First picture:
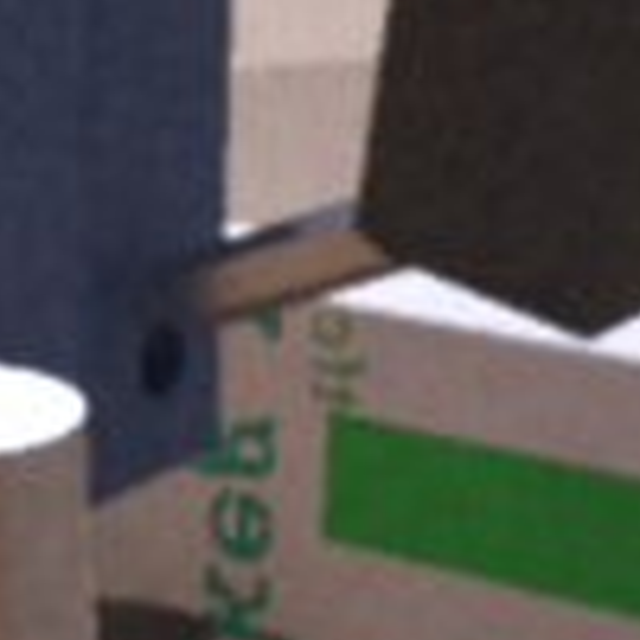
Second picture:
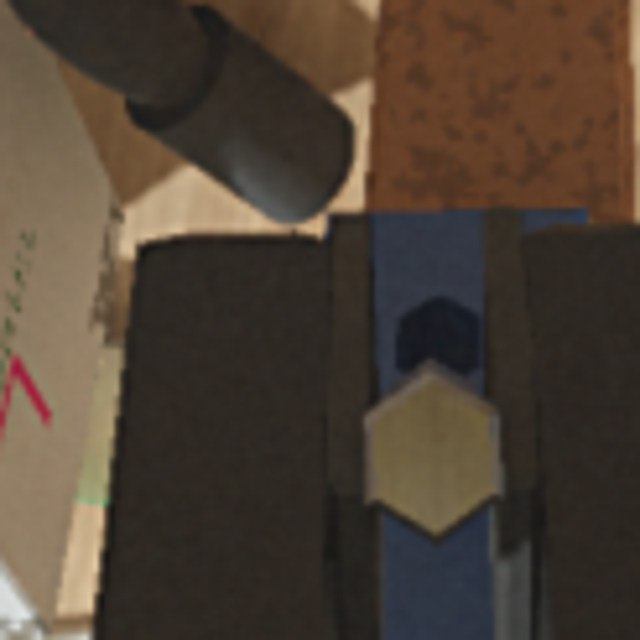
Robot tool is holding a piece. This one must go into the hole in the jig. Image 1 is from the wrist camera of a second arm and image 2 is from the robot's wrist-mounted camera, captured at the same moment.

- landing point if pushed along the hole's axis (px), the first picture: [166, 294]
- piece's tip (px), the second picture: [432, 410]

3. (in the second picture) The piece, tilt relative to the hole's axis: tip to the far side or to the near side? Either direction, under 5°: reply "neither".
far side

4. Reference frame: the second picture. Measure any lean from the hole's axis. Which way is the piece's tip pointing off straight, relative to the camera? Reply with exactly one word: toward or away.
away
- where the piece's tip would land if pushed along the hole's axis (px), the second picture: [434, 418]
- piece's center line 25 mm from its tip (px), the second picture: [432, 424]

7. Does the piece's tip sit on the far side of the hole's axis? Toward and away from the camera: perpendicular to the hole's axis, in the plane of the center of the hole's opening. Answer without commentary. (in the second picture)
no
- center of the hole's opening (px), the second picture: [438, 342]
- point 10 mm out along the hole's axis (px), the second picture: [416, 276]

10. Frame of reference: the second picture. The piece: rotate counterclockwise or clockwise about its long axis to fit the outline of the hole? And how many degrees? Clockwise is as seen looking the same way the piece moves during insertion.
4° clockwise
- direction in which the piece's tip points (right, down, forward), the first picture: [-0.75, 0.25, 0.61]

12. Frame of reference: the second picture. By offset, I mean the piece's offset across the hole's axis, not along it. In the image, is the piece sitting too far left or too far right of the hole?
Left

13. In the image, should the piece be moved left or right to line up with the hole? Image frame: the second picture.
Right
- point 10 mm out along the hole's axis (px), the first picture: [274, 381]
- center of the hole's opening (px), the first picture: [164, 358]
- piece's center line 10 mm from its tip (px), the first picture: [272, 268]
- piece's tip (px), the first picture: [179, 297]

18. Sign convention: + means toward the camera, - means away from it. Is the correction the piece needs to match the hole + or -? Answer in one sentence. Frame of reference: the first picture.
The correction is -.

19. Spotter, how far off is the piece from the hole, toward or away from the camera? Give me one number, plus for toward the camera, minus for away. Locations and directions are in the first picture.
+1.5 mm
